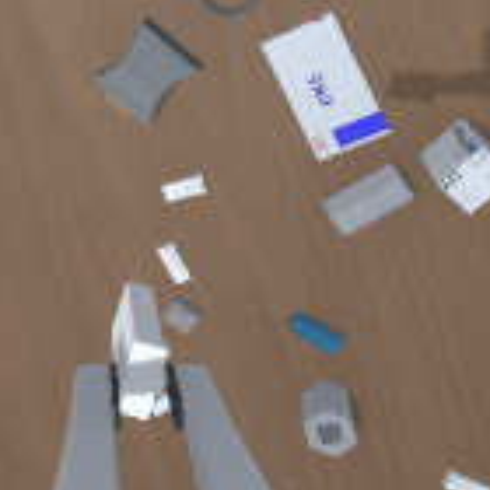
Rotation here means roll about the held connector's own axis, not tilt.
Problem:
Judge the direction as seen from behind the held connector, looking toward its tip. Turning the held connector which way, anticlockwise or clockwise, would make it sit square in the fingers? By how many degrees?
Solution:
anticlockwise, 17 deg
